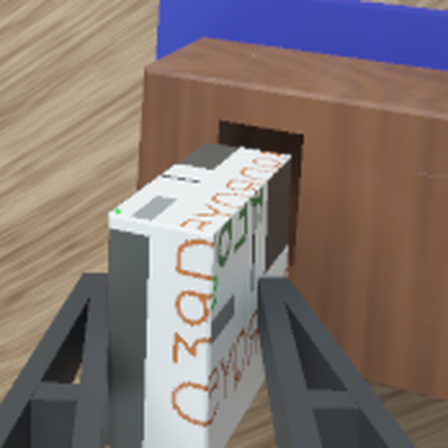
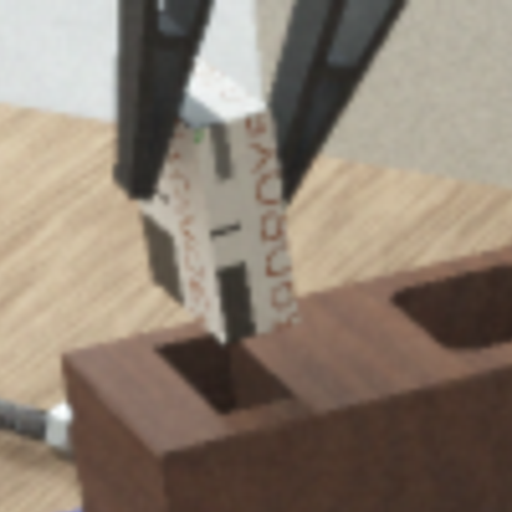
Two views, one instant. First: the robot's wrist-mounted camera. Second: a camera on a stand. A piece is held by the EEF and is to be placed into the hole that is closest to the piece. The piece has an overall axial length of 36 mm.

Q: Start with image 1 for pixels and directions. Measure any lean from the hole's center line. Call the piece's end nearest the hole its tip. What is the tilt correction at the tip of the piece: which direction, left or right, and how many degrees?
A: Left, 2.1°
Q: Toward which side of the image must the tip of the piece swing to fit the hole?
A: Left
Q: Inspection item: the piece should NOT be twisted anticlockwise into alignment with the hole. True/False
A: True
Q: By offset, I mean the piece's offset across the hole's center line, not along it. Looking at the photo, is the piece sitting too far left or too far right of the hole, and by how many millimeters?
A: Too far right, 1.6 mm
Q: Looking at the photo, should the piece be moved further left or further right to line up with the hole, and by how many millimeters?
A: Further left, 1.6 mm
